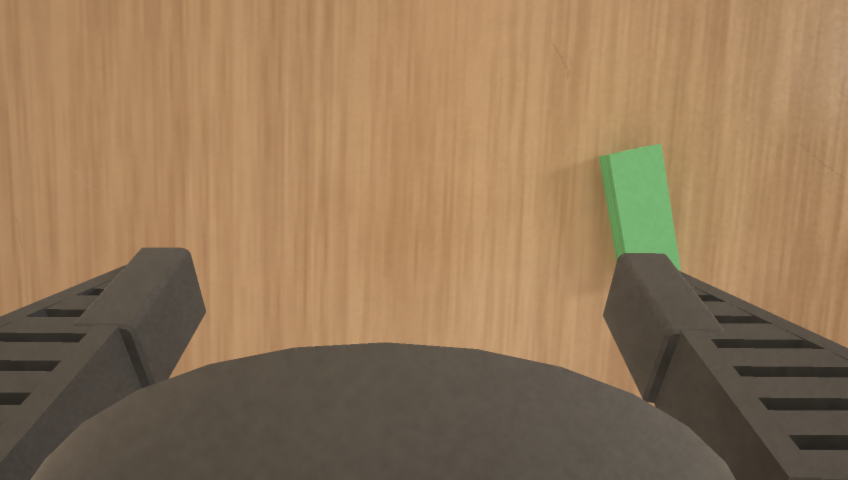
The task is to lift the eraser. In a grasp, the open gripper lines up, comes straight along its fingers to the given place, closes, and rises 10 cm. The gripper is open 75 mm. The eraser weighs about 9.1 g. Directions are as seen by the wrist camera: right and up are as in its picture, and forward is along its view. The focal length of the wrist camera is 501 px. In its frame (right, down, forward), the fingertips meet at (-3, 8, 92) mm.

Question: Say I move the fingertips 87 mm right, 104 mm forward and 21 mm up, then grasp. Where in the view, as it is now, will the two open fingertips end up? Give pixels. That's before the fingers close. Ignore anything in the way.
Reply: (542, 205) and (732, 207)

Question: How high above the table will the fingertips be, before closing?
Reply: 9 mm

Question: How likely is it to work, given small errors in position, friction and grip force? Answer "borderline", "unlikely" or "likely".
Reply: borderline
